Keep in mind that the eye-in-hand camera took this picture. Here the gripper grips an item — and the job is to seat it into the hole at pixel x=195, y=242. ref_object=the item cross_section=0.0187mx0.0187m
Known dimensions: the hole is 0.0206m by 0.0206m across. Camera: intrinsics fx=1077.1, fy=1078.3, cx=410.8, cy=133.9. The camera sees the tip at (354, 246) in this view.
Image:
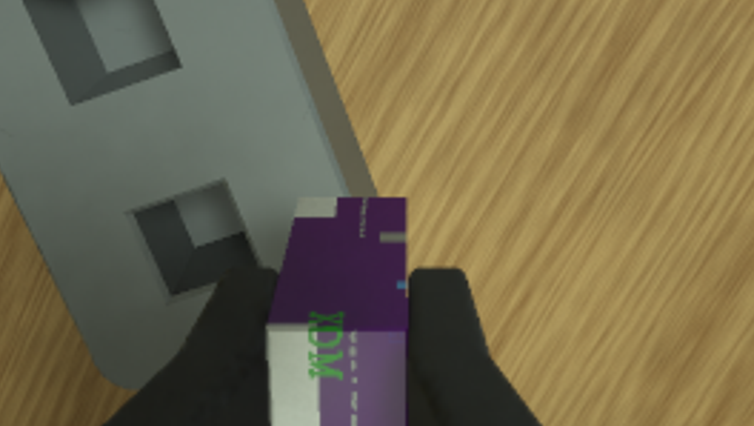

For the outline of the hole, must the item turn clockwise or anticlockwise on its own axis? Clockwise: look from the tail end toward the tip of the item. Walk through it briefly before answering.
Across its tip, its midline runs from (301, 246) to (406, 246)
Matched to the hole, that would run from (304, 262) to (403, 229)
So it's rolled about 19° clockwise
Final answer: Anticlockwise

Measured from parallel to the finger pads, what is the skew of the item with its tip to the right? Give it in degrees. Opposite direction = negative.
0

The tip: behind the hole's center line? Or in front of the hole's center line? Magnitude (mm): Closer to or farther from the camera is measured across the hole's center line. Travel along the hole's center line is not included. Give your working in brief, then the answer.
Tip at (354, 246), hole at (195, 242)
Gap along the axis ≈ 36.4 mm
Pushed straight in, it lands at (362, 177)
Its miss has a component of 111.3 px toward the viewer
Scale that way ≈ 4.42 px/mm
Offset = 111.3 / 4.42 = 25.2 mm
Final answer: In front, 25.2 mm

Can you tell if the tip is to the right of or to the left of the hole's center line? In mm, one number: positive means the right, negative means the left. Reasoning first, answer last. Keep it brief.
Tip at (354, 246), hole at (195, 242)
Gap along the axis ≈ 36.4 mm
Pushed straight in, it lands at (362, 177)
Its miss has a component of 139.2 px to the right
Scale that way ≈ 4.77 px/mm
Offset = 139.2 / 4.77 = 29.2 mm
Final answer: +29.2

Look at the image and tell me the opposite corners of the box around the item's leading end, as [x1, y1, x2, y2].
[299, 196, 407, 294]

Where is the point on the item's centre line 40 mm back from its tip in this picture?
(341, 361)

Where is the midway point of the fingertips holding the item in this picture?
(345, 330)

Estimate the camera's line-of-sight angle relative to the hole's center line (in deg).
25°

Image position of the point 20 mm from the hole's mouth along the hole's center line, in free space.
(176, 283)

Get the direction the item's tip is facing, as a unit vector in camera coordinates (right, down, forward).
[-0.01, -0.31, 0.95]

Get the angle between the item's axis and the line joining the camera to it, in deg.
24°

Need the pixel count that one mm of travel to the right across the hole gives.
4.8

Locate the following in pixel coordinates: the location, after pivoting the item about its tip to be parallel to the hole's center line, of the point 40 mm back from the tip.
(340, 358)

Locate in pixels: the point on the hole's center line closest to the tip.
(157, 322)
